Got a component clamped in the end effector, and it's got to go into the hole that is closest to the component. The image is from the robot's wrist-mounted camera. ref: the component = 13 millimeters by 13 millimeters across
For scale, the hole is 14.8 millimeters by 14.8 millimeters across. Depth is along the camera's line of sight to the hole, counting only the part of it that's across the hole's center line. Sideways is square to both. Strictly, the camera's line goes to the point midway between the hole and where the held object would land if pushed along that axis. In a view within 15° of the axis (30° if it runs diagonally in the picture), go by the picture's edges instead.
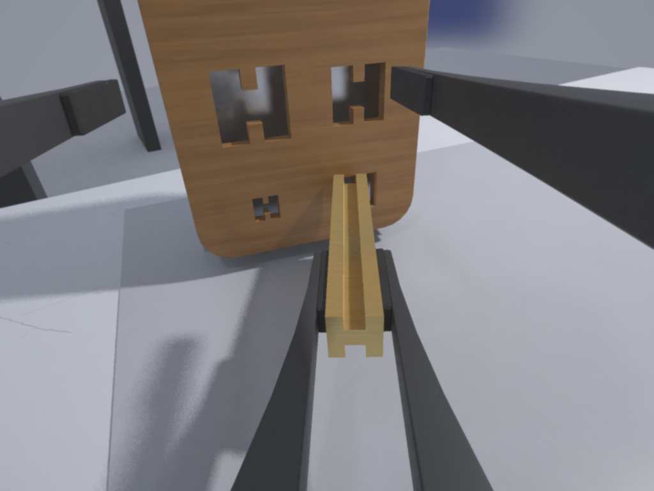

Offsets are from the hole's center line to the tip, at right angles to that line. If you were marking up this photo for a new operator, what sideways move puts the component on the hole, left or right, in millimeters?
Right, 1.6 mm
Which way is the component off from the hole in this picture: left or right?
left
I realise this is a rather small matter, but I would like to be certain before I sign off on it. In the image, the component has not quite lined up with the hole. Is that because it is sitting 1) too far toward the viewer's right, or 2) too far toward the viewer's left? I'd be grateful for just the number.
2
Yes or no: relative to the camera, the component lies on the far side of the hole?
No
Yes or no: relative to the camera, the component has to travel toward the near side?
No
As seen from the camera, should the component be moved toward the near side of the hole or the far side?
far
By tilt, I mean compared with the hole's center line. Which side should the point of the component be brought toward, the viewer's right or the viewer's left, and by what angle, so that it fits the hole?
The viewer's left, 15°
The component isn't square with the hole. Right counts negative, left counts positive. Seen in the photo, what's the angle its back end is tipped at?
15°
